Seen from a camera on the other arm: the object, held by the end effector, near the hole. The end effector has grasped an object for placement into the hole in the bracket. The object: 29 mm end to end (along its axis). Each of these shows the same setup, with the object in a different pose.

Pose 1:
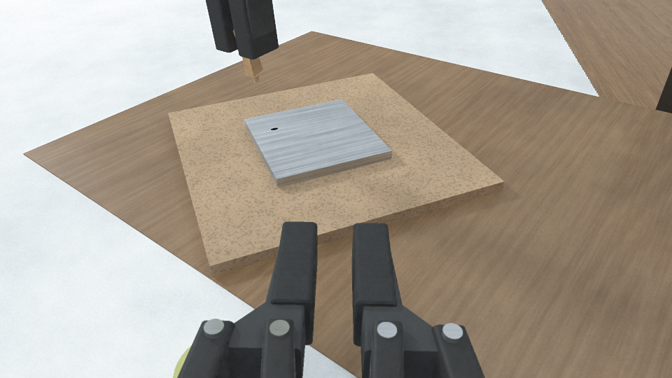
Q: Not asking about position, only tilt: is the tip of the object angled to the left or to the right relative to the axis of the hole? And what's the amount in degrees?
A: Right, 6°

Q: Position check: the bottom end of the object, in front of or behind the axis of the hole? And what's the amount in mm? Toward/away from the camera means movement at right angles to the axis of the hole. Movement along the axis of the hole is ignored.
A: In front, 1.2 mm
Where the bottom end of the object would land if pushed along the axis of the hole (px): (263, 131)

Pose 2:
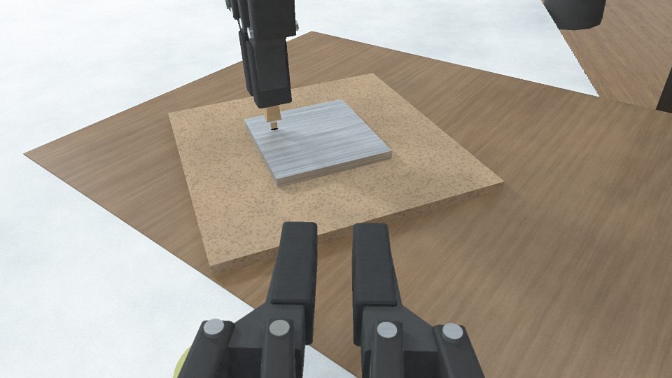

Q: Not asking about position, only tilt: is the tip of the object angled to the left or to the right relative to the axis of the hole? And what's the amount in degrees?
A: 0°

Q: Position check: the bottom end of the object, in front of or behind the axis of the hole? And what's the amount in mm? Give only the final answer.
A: 0.0 mm
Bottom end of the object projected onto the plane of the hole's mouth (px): (274, 129)

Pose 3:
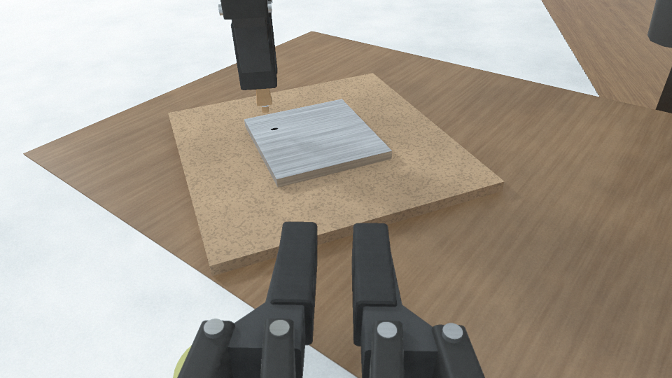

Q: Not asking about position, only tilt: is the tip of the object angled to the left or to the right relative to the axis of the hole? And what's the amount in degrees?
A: 0°

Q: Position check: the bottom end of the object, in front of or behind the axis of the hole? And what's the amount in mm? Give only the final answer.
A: In front, 0.8 mm
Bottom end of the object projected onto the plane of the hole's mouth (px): (268, 130)

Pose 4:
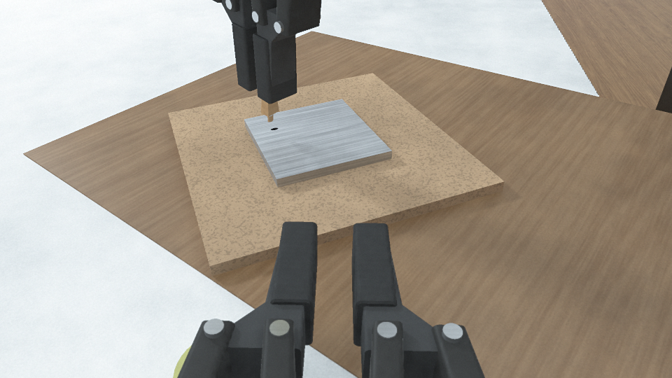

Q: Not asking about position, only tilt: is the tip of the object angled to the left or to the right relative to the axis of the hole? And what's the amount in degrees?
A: Left, 3°

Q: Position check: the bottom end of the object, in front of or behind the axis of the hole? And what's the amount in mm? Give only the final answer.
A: In front, 6.5 mm
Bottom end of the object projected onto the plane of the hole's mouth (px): (272, 135)

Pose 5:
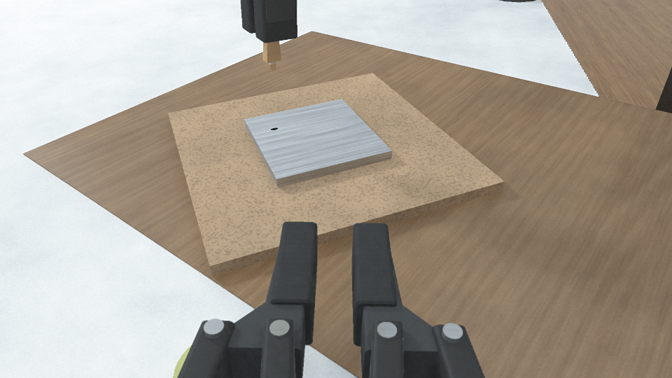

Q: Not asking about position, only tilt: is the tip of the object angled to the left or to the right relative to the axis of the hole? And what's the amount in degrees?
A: Left, 3°

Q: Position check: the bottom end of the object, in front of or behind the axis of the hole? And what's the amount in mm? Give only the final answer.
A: In front, 0.5 mm
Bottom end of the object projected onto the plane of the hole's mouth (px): (279, 129)

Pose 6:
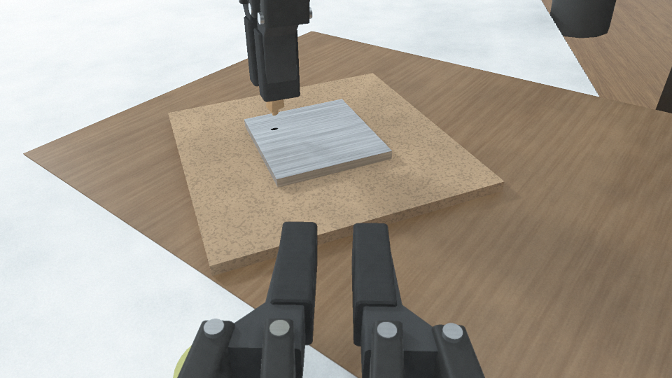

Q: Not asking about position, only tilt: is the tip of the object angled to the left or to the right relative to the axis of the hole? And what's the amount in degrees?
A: Left, 4°

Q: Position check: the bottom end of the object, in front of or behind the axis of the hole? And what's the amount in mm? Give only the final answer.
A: In front, 4.2 mm
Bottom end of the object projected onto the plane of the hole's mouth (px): (277, 132)

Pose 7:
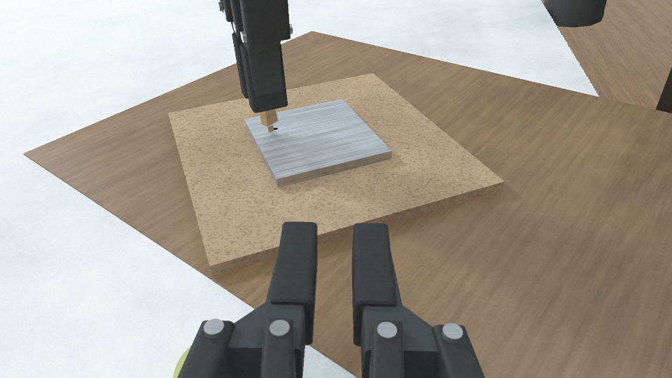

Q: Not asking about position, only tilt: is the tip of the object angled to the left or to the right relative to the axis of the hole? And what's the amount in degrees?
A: Right, 2°

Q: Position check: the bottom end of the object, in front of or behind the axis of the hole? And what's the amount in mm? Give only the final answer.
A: In front, 3.9 mm
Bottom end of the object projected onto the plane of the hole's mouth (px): (271, 132)
